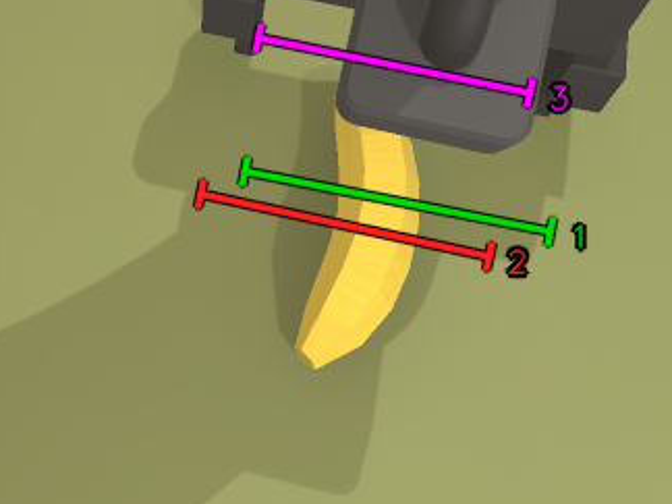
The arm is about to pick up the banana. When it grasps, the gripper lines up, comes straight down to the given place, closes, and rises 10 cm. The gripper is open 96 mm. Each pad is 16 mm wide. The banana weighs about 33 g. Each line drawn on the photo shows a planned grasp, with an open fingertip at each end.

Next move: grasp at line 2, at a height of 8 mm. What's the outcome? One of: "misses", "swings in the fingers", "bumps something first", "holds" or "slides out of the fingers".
holds
